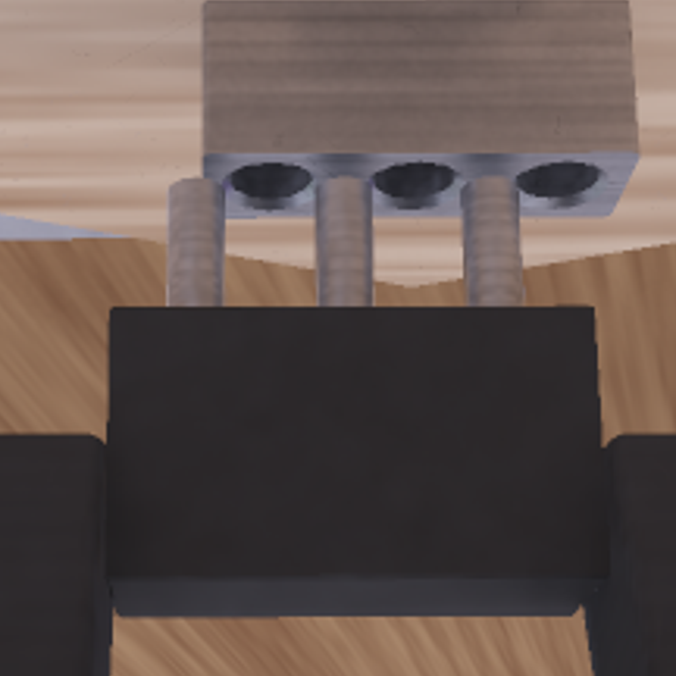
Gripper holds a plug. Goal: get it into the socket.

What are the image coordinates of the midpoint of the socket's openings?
[414, 186]
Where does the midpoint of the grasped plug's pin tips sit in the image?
[343, 190]
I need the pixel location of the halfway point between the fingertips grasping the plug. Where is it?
[350, 496]
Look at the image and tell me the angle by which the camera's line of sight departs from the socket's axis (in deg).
63
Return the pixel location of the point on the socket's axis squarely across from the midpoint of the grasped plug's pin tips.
[414, 202]
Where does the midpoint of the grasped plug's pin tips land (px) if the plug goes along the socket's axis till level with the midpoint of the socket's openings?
[342, 175]
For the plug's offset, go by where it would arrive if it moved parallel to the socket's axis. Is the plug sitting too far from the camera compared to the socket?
No
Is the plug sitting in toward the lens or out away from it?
in
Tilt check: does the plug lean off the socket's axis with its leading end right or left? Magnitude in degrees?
0 degrees
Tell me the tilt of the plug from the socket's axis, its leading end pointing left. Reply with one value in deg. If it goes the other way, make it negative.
0
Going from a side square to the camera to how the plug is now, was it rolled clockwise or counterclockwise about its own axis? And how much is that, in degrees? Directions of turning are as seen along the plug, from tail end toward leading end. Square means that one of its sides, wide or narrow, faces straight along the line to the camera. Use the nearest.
4 degrees clockwise
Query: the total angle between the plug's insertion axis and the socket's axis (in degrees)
0
